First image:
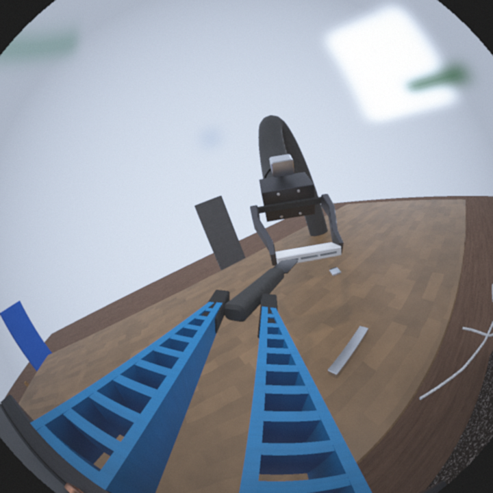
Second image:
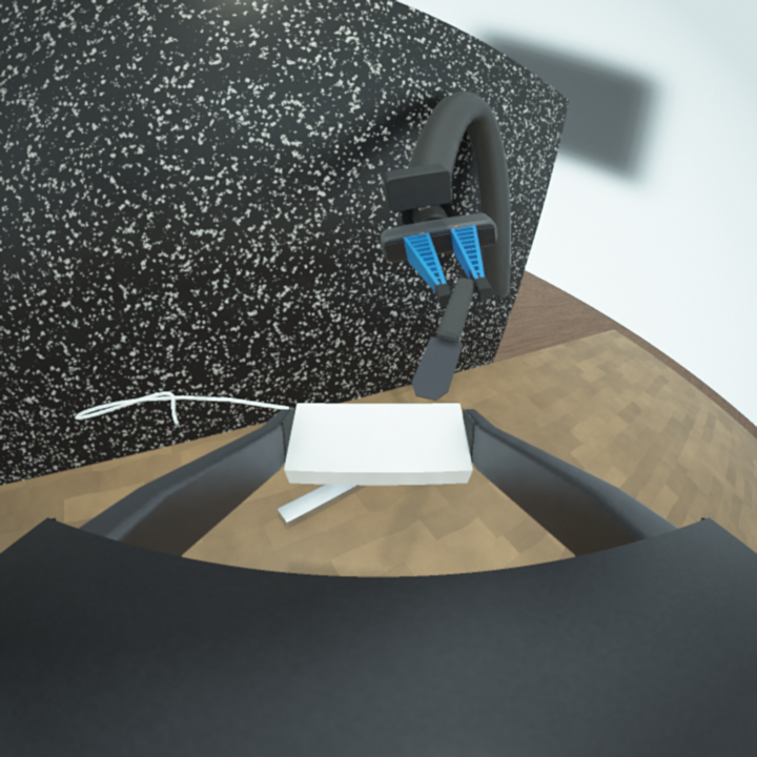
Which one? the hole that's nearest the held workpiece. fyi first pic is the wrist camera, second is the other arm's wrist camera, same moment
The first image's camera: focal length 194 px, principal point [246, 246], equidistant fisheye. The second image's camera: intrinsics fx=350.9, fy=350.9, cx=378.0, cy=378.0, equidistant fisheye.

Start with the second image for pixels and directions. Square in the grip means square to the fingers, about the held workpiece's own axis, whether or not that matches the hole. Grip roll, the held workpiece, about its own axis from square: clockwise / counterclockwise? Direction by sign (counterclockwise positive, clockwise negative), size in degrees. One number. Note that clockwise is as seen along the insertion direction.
12
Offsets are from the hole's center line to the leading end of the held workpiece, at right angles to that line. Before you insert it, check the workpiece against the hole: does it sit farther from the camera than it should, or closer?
Closer
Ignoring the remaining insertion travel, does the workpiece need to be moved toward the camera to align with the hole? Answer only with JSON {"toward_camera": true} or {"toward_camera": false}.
{"toward_camera": false}
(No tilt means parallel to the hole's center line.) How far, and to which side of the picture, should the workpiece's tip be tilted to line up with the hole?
20° to the right
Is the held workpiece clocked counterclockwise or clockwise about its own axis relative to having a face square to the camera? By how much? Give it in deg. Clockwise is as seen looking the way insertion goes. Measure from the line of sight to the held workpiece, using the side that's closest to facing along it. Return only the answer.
10° clockwise
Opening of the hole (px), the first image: [289, 260]
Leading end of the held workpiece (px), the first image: [290, 259]
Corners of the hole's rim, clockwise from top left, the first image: [280, 260], [298, 257], [299, 260], [280, 263]
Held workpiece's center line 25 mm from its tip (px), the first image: [284, 265]
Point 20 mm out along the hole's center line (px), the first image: [291, 264]
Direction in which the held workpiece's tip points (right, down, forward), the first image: [0.45, -0.18, 0.87]
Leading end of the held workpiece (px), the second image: [425, 398]
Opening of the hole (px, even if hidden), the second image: [428, 410]
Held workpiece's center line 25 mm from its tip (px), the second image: [437, 365]
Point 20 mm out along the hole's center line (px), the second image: [424, 381]
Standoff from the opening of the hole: 6 mm
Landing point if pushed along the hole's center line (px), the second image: [426, 407]
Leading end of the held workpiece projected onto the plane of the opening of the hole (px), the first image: [290, 258]
